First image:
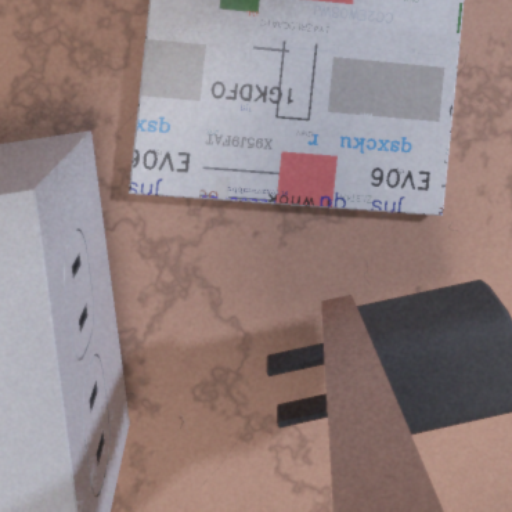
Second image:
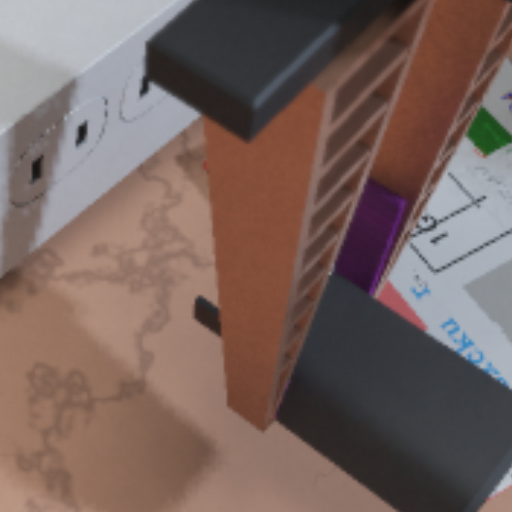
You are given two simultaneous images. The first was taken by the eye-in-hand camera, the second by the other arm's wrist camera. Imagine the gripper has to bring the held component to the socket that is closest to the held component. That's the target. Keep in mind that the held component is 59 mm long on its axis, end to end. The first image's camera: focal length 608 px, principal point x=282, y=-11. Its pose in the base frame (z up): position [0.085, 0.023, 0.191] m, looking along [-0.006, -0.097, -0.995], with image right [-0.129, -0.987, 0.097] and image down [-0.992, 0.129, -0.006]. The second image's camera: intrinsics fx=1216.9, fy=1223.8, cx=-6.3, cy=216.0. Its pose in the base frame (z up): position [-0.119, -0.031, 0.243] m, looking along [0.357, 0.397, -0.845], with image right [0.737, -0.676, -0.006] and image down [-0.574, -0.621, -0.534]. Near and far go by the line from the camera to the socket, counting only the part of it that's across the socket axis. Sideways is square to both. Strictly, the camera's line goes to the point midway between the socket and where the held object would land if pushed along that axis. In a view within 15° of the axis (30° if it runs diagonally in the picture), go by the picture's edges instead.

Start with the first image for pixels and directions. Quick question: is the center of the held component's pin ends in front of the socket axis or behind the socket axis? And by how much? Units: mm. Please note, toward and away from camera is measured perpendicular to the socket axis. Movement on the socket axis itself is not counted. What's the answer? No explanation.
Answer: 1 mm in front
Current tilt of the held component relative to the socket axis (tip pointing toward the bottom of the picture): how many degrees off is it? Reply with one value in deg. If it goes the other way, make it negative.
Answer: 1
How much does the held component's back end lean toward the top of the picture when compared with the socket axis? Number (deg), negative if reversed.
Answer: 1
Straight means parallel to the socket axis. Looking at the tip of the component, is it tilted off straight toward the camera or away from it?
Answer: Away
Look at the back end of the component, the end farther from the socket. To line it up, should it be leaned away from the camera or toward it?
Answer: Away
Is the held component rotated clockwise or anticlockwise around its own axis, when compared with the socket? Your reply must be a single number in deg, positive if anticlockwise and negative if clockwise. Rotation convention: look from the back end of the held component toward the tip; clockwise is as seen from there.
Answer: 0
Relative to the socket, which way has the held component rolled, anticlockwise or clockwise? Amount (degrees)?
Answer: 0°
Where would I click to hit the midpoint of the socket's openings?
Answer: x=97, y=421
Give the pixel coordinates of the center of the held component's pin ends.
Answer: x=271, y=391
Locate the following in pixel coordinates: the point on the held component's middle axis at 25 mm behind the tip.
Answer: x=371, y=369
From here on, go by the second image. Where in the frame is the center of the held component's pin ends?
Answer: x=216, y=283
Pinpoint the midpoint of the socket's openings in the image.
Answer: x=59, y=152
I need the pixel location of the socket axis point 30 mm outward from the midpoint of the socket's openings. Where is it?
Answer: x=167, y=245
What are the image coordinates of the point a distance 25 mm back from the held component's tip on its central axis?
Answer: x=327, y=362
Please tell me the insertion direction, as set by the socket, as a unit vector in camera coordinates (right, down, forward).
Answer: [-0.68, -0.62, 0.40]
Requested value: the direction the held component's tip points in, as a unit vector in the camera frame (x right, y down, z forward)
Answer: [-0.72, -0.54, 0.43]
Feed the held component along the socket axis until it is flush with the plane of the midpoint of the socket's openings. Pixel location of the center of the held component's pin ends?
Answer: x=59, y=148
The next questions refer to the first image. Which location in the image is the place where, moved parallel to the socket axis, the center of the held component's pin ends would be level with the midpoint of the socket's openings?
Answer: x=96, y=425
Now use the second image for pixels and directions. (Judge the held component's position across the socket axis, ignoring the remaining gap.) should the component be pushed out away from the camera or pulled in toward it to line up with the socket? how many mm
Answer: pushed out away from the camera, 1 mm
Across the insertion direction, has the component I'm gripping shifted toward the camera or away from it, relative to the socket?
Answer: It has shifted toward the camera.
